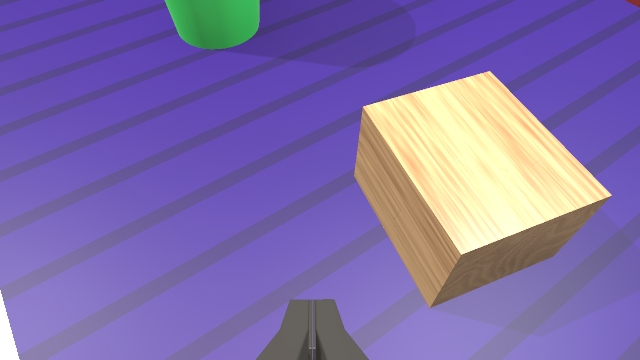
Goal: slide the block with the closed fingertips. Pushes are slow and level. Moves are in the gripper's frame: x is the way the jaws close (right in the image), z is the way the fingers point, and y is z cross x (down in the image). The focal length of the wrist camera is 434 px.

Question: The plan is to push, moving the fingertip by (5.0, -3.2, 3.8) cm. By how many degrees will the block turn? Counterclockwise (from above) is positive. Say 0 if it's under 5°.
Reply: 0

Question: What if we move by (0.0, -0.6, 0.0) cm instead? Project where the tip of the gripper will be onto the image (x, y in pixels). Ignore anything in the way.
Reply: (311, 305)

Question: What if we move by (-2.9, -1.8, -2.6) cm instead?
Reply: (196, 310)
